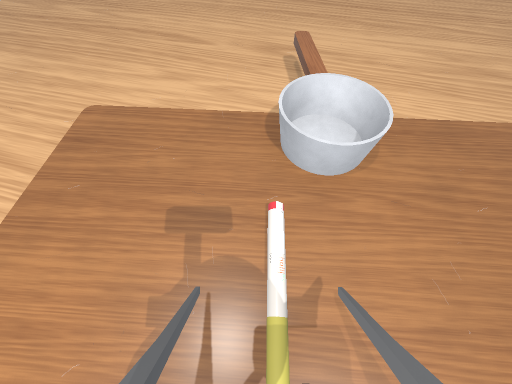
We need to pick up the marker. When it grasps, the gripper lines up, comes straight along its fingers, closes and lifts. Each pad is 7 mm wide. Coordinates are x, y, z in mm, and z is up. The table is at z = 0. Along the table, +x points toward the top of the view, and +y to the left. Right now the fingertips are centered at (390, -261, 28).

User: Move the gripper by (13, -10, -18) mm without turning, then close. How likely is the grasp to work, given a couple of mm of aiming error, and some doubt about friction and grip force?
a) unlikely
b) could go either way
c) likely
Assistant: b
